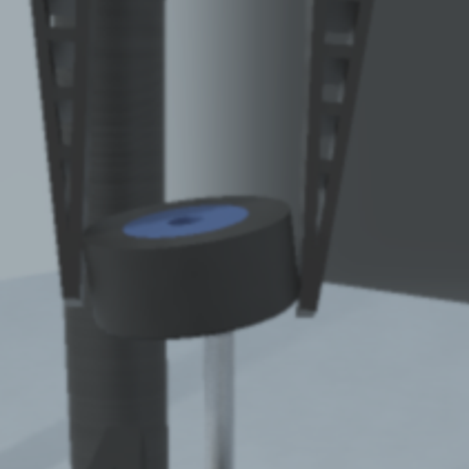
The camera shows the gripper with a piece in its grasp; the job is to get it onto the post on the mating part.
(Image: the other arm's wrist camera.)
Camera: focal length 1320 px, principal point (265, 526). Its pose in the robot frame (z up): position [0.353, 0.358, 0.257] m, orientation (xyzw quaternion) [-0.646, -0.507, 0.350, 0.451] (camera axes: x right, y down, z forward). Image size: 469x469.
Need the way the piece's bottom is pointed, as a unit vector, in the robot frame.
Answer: [-0.06, 0.14, -0.99]
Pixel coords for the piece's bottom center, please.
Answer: (198, 308)
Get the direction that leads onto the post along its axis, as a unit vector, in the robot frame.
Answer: [0.00, 0.00, -1.00]
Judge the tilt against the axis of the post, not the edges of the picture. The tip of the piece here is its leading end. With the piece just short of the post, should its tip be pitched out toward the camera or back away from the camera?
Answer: Out toward the camera
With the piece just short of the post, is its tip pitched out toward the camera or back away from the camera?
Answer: Back away from the camera
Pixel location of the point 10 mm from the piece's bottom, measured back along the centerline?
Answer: (191, 260)
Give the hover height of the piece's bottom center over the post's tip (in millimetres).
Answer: 6.0
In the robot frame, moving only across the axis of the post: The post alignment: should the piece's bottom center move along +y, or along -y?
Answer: +y
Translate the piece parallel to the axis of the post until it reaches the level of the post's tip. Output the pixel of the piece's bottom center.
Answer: (198, 337)
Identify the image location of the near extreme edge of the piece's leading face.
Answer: (199, 338)
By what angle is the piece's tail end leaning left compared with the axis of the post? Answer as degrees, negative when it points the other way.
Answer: 7
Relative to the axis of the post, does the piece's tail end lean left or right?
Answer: Left
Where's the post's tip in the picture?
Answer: (219, 333)
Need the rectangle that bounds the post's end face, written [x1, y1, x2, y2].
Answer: [203, 329, 234, 336]
